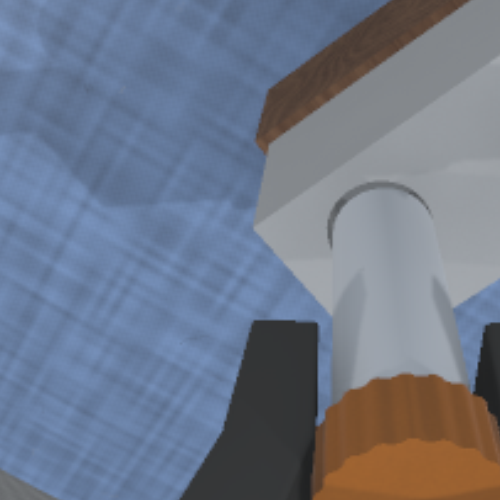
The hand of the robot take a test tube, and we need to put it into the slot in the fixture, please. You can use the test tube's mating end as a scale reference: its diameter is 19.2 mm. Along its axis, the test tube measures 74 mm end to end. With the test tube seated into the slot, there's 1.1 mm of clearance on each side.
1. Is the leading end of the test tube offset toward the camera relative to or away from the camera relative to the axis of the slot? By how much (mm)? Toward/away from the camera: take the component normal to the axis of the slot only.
toward, 3.7 mm
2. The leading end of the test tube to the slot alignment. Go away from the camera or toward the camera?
away
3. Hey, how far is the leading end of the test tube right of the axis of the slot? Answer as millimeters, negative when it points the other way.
0.5
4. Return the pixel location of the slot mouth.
(380, 229)
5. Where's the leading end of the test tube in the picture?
(383, 232)
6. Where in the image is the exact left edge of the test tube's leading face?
(338, 236)
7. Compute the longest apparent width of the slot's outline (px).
106 px
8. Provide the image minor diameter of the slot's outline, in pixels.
94 px
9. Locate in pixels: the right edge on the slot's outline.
(433, 224)
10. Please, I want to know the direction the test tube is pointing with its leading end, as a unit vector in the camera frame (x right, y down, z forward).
[-0.01, -0.37, 0.93]
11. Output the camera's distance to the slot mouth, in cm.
17.2 cm
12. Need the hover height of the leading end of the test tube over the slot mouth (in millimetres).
8.4 mm
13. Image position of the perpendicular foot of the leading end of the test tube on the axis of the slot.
(382, 249)
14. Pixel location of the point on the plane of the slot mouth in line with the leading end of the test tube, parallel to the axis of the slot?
(381, 213)
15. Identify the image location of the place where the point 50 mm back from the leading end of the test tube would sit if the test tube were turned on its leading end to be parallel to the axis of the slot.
(400, 394)
